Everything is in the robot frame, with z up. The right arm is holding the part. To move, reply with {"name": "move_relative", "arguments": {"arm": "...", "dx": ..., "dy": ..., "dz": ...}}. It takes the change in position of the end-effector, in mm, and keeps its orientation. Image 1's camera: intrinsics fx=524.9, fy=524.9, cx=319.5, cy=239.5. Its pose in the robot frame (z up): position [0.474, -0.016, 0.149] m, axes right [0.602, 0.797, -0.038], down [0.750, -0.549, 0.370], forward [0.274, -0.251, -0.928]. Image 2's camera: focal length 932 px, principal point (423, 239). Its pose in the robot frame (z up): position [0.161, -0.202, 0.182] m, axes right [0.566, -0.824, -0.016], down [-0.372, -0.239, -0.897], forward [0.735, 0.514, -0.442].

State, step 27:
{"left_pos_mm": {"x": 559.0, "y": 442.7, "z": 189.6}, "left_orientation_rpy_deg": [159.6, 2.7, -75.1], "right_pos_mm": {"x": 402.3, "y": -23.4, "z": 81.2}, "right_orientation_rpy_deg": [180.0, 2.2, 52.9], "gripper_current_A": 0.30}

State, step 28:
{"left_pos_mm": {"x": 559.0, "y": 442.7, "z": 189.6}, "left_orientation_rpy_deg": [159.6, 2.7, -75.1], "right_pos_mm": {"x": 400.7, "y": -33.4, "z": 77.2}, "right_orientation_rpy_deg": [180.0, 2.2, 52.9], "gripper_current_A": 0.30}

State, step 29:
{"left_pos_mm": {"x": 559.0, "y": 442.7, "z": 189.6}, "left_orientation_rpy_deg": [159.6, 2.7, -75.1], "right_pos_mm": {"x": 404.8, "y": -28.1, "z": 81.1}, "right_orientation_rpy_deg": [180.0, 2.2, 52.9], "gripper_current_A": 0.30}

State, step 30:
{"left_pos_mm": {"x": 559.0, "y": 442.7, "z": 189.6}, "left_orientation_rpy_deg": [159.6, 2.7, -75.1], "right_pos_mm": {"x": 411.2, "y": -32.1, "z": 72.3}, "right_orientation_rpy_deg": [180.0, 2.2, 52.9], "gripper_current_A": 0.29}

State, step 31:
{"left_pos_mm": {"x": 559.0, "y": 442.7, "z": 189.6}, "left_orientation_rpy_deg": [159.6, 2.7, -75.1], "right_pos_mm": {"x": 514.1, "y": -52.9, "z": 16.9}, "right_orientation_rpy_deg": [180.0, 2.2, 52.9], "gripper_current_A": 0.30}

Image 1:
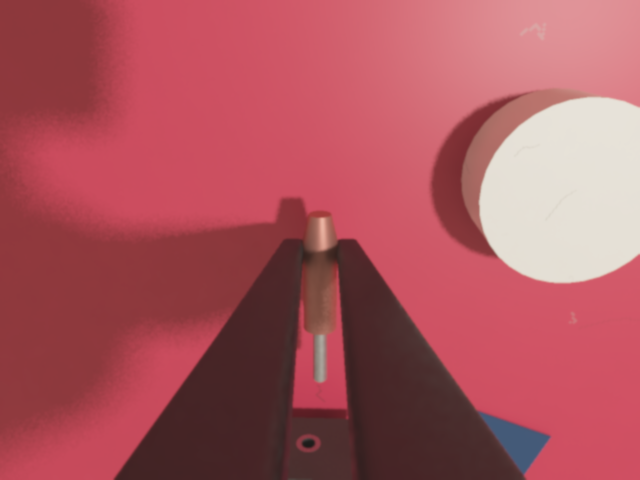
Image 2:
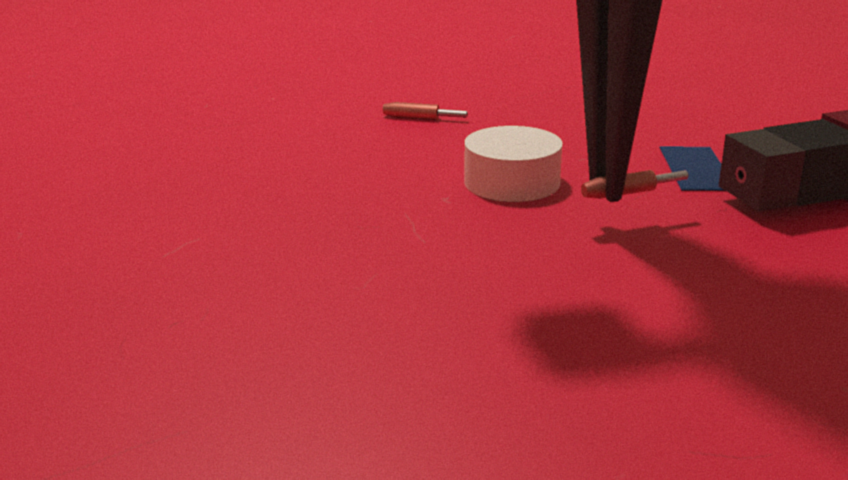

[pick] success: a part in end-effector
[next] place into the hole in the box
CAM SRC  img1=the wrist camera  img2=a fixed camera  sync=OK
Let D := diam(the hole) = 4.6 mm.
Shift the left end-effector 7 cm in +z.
{"name": "move_relative", "arguments": {"arm": "left", "dx": 0.0, "dy": 0.0, "dz": 70.0}}
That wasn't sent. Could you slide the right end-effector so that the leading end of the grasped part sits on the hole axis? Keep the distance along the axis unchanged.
{"name": "move_relative", "arguments": {"arm": "right", "dx": -2.3, "dy": -3.0, "dz": -2.3}}
